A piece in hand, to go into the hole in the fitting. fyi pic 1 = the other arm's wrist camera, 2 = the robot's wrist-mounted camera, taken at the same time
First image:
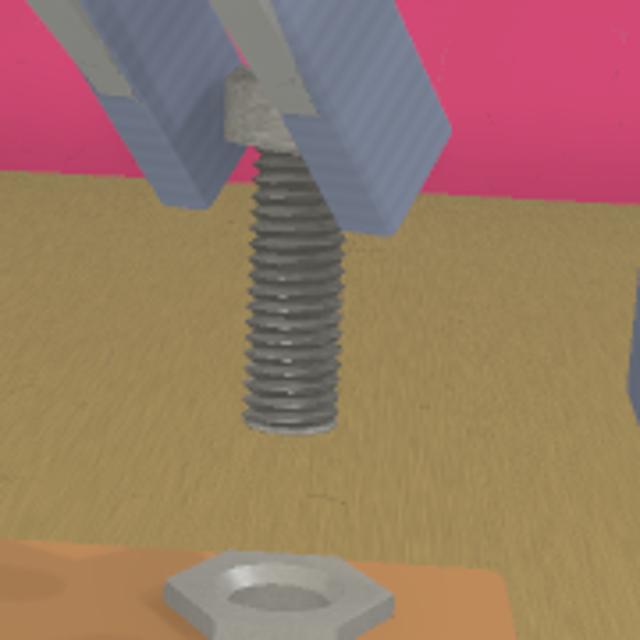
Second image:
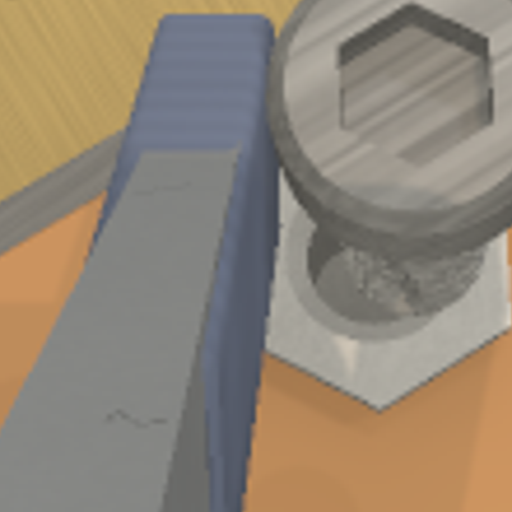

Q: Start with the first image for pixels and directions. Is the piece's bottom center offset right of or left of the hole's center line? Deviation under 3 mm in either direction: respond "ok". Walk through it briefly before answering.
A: Bottom at x=289, y=424, hole at x=279, y=587
Gap along the axis ≈ 23.0 mm
Pushed straight in, it lands at x=280, y=602
Its miss has a component of 2.3 px right
Scale that way ≈ 7.97 px/mm
Offset = 2.3 / 7.97 = 0.3 mm
Answer: ok
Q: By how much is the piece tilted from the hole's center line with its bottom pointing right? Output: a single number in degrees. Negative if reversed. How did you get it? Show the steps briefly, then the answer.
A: Bottom at x=289, y=424
30 mm back along its center line: x=300, y=179
If it were straight, that would be at x=302, y=181
The difference has a component of 1.6 px left
At about 8.42 px/mm, that's 1.6 / 8.42 = 0.2 mm
Its upper end leans asin(0.2 / 30) = 0° that way
Answer: 0
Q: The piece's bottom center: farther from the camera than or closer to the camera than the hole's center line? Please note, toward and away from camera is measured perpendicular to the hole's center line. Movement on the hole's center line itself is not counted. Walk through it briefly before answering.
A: Bottom at x=289, y=424, hole at x=279, y=587
Gap along the axis ≈ 23.0 mm
Pushed straight in, it lands at x=280, y=602
Its miss has a component of 15.5 px closer to the camera
Scale that way ≈ 2.88 px/mm
Offset = 15.5 / 2.88 = 5.4 mm
Answer: closer
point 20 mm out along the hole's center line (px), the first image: x=286, y=435
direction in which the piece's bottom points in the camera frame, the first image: [-0.04, 0.98, 0.18]
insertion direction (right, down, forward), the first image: [-0.04, 0.98, 0.21]
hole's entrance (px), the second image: x=373, y=254
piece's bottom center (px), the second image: x=414, y=247
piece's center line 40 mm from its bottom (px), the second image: x=415, y=98
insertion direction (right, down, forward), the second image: [-0.01, 0.27, 0.96]
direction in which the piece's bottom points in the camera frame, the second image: [0.01, 0.29, 0.96]
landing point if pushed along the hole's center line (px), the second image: x=408, y=299
